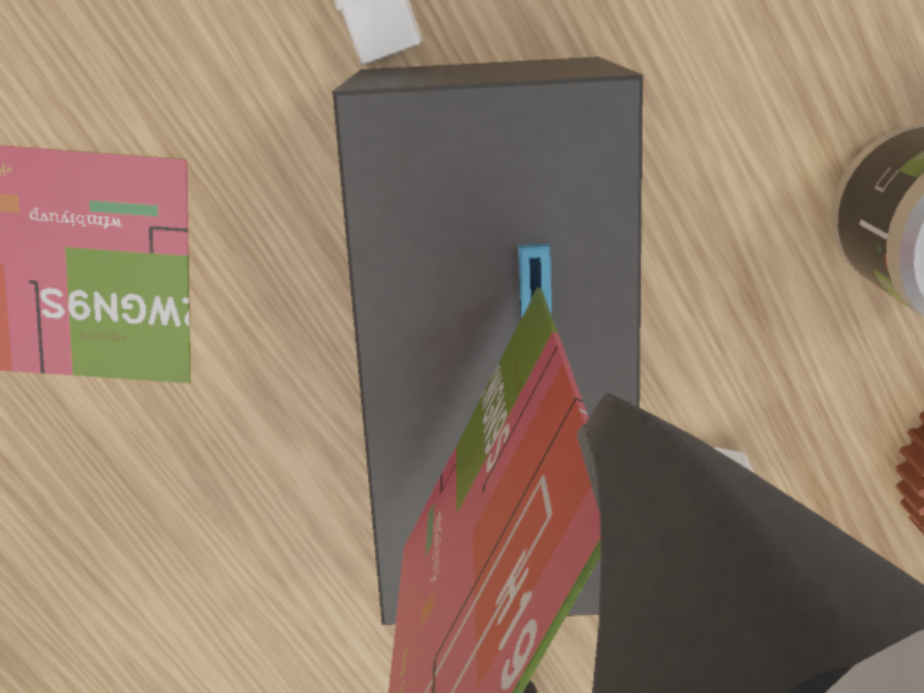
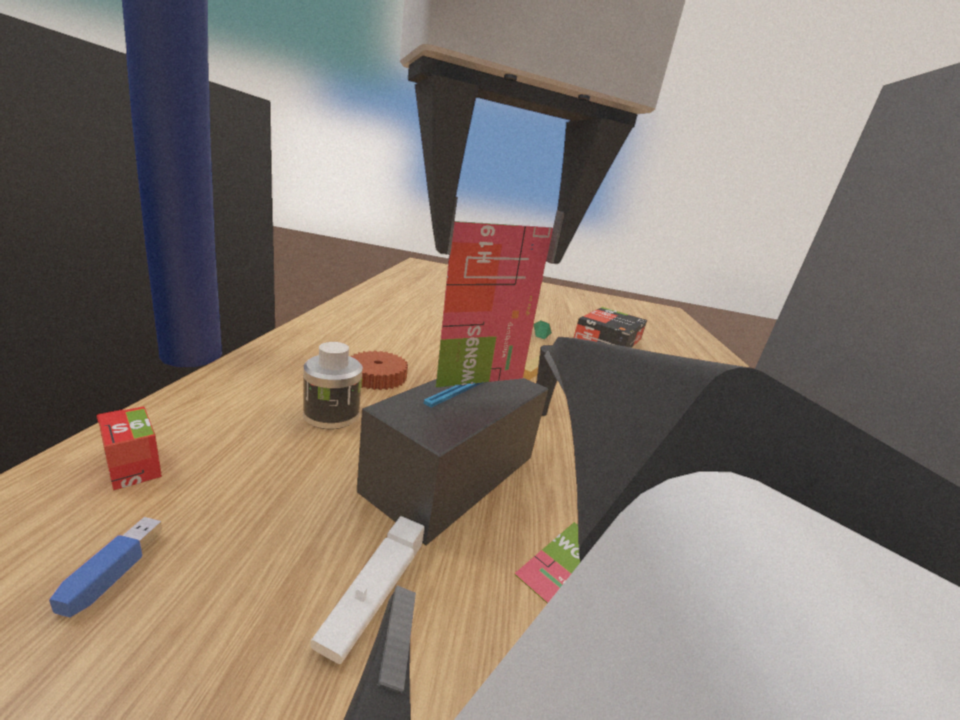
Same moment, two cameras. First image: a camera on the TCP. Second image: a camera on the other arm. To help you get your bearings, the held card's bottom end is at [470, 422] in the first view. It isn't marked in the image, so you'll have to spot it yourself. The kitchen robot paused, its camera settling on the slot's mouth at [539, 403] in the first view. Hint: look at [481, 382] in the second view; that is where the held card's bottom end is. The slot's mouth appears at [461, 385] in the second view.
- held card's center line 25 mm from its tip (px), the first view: [472, 481]
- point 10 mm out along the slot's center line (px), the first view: [543, 425]
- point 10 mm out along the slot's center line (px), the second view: [464, 370]

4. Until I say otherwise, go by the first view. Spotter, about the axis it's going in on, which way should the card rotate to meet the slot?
Counterclockwise

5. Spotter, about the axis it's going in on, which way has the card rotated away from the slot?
Clockwise
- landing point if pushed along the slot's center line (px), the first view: [469, 405]
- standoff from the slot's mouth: 8 mm
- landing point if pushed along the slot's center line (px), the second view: [478, 394]

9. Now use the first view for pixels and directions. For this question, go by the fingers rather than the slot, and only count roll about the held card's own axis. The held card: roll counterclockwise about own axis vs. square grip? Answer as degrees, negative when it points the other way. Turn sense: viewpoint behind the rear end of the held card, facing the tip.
3.2
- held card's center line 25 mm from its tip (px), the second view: [487, 341]

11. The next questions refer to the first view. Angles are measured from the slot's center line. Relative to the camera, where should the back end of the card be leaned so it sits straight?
Away from the camera

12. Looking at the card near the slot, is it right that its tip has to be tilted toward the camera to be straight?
Yes

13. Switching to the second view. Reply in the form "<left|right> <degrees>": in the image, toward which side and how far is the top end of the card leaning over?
left 1.6
